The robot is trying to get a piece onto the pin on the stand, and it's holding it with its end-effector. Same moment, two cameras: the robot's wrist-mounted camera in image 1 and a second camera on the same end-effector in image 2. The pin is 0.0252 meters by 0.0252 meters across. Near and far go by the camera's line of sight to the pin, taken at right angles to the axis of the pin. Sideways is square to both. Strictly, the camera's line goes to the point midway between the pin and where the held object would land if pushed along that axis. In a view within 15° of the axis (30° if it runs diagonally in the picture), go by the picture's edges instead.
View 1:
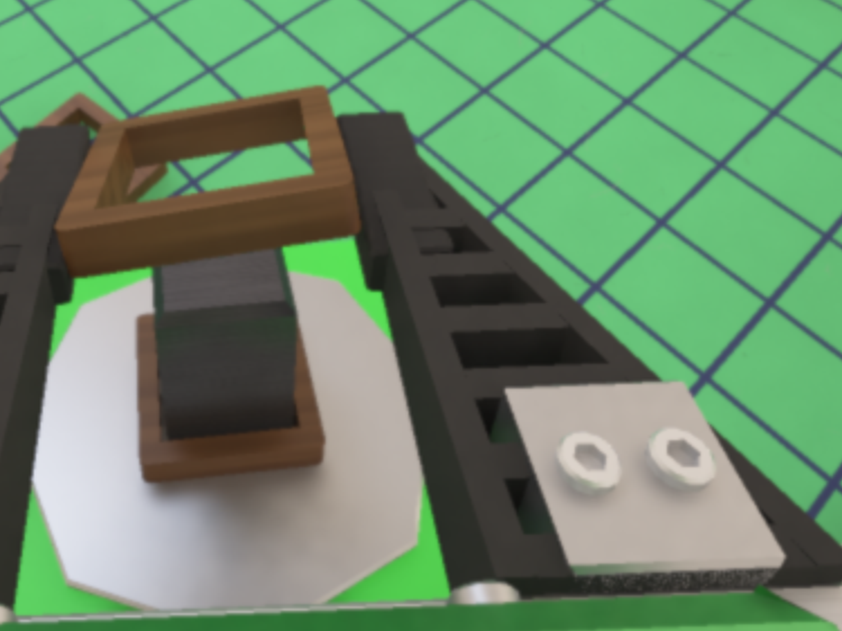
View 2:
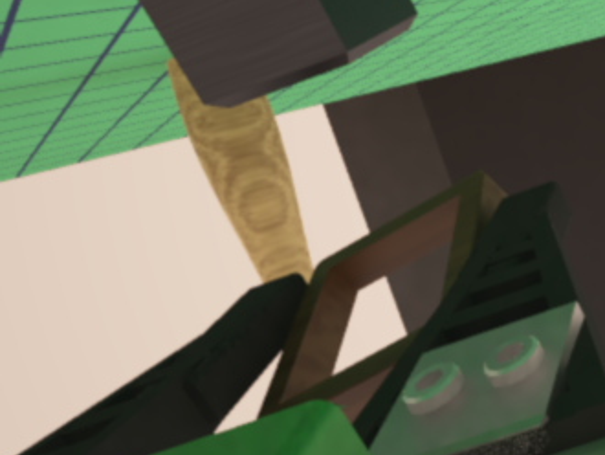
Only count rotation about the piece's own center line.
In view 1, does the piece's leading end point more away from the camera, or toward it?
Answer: away

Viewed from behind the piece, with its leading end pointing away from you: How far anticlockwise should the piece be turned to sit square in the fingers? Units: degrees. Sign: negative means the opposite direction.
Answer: 3

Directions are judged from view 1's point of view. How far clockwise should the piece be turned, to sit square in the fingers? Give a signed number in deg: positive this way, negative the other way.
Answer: -3
